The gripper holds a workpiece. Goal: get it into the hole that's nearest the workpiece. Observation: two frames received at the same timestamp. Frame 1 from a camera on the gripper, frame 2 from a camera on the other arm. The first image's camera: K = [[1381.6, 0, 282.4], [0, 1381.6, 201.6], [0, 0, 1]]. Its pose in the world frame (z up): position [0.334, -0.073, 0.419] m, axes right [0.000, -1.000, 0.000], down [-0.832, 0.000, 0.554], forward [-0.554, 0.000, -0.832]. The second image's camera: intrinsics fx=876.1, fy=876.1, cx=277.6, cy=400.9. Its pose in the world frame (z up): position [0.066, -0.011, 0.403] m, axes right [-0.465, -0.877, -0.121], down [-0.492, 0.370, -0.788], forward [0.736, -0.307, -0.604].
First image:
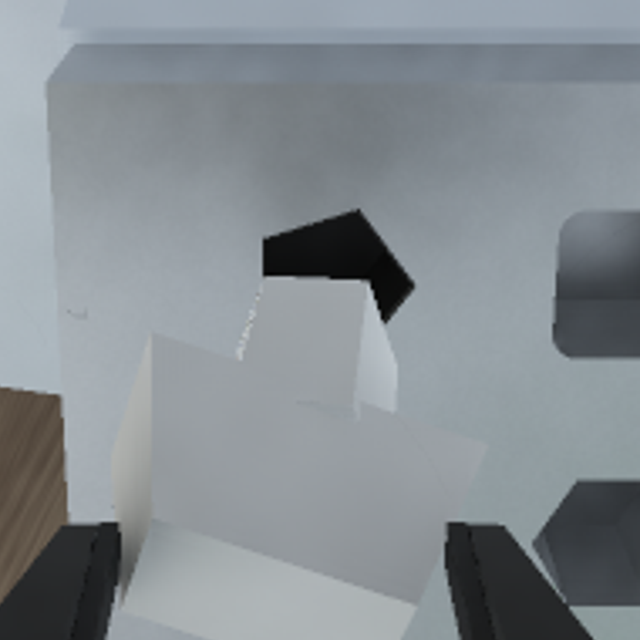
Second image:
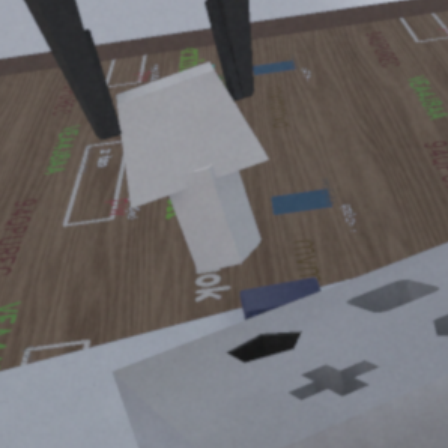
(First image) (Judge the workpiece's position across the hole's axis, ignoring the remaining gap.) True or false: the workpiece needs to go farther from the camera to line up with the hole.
True

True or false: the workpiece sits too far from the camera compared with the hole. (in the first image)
False

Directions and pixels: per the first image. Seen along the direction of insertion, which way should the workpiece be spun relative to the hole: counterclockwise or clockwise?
It should be spun counterclockwise.

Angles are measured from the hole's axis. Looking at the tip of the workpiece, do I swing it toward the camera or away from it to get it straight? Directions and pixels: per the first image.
Away

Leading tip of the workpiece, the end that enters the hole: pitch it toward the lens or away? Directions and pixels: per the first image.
Away

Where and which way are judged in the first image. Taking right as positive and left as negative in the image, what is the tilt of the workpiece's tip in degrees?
7°

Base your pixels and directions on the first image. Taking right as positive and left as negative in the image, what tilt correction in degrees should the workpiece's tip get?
-7°

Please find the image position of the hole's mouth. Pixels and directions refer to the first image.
[331, 286]

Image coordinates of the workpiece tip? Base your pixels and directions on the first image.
[316, 336]

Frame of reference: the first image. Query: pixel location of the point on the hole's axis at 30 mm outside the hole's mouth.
[341, 392]

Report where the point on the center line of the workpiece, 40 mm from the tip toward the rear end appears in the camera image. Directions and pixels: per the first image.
[268, 598]

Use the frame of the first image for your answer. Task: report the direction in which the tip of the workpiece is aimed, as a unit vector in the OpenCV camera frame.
[0.12, -0.43, 0.90]

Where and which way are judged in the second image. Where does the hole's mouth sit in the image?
[265, 345]

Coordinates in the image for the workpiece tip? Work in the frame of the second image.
[225, 254]

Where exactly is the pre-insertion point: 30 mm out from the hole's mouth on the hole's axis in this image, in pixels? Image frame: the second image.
[233, 227]

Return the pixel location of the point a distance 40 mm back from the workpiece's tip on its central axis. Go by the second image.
[166, 88]

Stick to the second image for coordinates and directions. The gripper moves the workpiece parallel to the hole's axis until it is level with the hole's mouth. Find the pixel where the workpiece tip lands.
[251, 346]

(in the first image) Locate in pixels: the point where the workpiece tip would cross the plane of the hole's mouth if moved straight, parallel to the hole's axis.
[312, 259]
